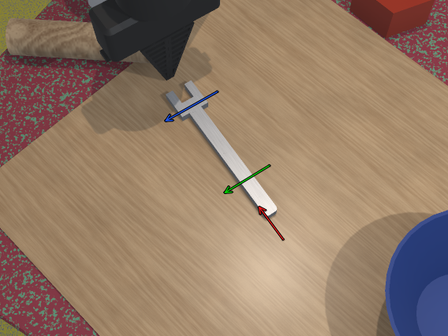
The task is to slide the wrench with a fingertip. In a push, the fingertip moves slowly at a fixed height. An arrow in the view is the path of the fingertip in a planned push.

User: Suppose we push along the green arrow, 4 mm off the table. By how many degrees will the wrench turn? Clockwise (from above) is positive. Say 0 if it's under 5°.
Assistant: 22
